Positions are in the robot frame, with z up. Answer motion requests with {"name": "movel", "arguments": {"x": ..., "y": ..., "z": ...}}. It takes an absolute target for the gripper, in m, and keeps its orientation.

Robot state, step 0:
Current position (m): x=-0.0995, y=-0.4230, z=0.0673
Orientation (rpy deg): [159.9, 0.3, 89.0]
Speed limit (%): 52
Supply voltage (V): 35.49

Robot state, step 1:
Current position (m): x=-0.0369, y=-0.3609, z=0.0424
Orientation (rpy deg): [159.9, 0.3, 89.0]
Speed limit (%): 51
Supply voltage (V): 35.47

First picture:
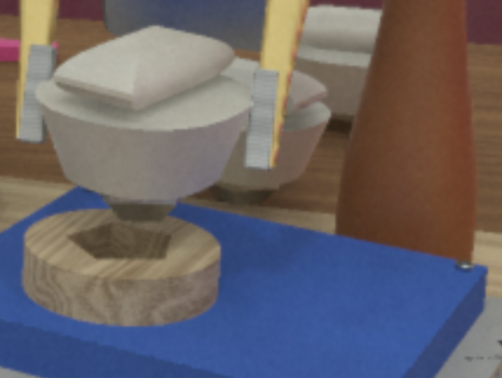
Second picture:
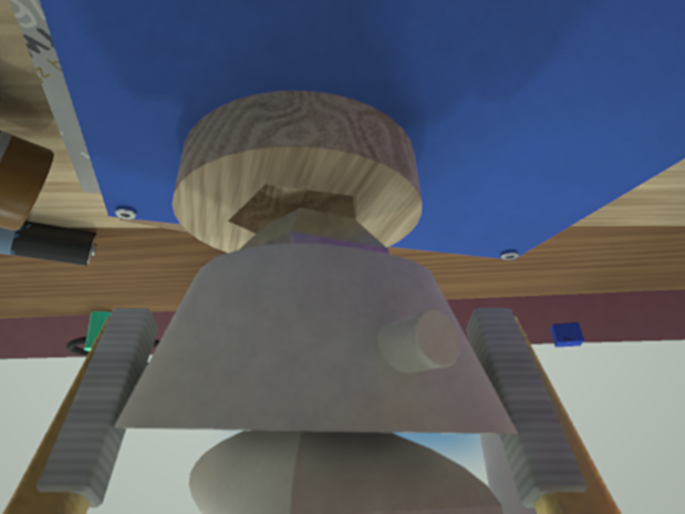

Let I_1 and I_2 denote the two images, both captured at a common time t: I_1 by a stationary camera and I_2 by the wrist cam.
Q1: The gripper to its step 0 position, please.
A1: {"name": "movel", "arguments": {"x": -0.0995, "y": -0.4230, "z": 0.0673}}
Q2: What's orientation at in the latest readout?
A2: [159.9, 0.3, 89.0]
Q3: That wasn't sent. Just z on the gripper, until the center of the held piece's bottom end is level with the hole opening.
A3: {"name": "movel", "arguments": {"x": -0.0369, "y": -0.3609, "z": 0.0362}}
